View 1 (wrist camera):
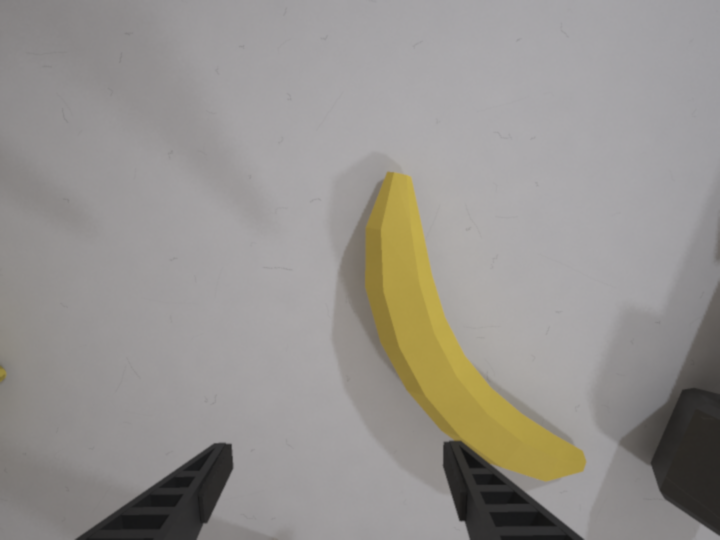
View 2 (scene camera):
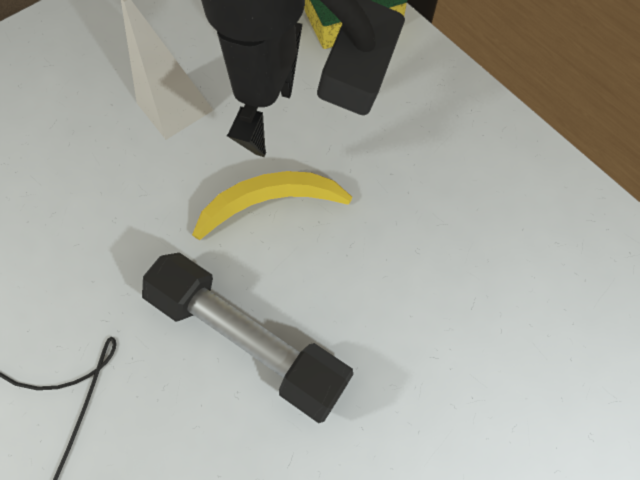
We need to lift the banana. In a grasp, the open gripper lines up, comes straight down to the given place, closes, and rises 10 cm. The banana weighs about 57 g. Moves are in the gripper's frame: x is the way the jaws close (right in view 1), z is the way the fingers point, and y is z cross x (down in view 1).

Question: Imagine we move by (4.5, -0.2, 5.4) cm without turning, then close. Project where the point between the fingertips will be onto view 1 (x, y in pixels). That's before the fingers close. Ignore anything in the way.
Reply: (453, 365)

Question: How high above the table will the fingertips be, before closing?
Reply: 0.9 cm

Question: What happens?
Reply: It's held firmly, and lifts cleanly.
